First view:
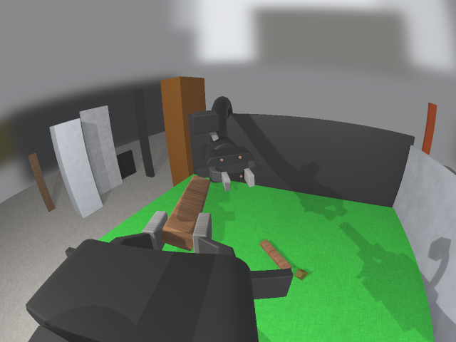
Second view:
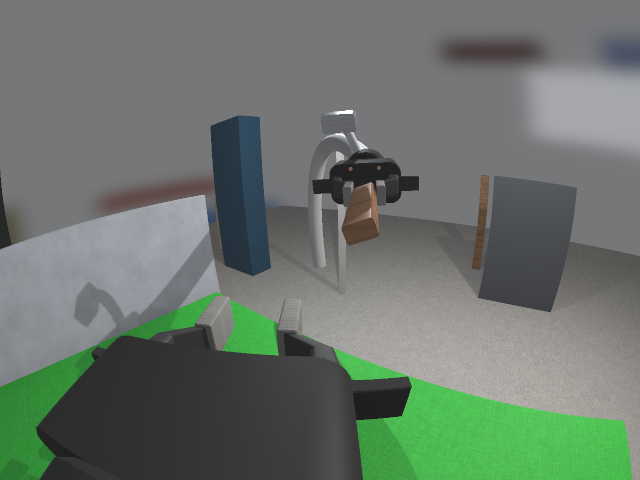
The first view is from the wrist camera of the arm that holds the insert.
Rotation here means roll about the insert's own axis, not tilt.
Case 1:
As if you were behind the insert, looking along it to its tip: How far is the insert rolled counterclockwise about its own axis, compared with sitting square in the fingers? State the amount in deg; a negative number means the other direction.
-17
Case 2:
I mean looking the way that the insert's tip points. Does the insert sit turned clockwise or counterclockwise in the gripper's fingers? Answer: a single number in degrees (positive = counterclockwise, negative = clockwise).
-17
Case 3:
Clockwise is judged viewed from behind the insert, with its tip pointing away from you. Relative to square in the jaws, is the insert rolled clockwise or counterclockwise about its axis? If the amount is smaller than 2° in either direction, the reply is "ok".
Clockwise
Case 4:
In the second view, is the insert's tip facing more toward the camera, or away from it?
Toward
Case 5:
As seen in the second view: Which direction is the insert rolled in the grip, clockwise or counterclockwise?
Counterclockwise
